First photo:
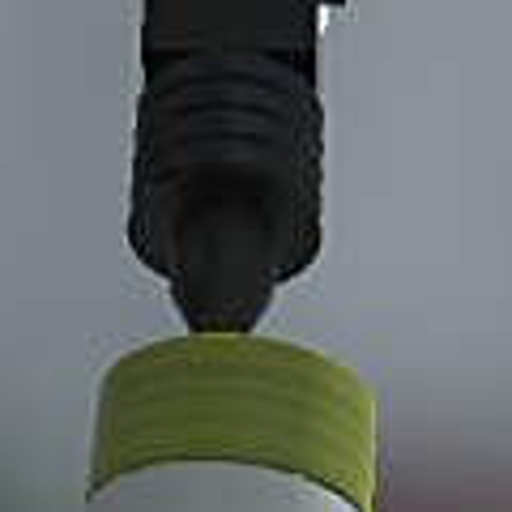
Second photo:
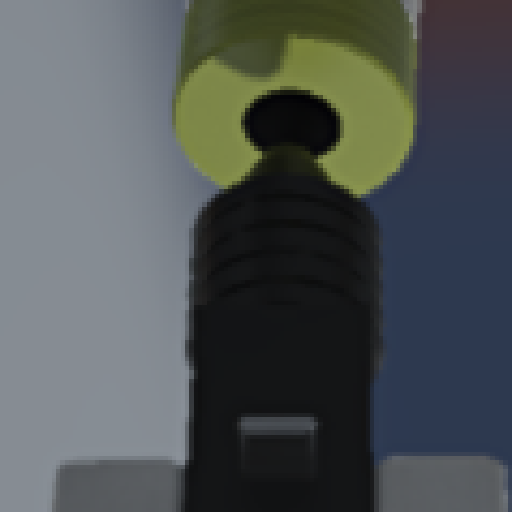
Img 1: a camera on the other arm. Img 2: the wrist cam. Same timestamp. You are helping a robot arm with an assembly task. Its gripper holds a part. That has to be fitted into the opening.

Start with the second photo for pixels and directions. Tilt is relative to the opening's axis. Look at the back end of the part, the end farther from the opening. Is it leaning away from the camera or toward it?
Toward it
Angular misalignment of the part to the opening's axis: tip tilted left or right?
left
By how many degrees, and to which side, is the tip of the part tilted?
3° to the left
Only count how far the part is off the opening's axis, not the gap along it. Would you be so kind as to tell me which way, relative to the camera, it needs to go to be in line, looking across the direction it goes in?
Away from the camera
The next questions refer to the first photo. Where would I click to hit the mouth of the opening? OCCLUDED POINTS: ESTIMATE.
(237, 405)
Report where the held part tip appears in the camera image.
(219, 330)
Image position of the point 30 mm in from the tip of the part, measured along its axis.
(233, 47)
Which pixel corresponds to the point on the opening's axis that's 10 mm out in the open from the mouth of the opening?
(247, 297)
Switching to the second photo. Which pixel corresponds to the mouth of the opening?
(292, 126)
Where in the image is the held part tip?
(287, 165)
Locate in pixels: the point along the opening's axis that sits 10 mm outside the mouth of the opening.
(285, 207)
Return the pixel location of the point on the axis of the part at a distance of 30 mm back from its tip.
(283, 430)
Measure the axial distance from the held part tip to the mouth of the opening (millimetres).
6.8 mm
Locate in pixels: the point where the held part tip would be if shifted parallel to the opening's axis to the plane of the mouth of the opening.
(292, 109)
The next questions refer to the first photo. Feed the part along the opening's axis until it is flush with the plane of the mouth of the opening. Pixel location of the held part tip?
(212, 404)
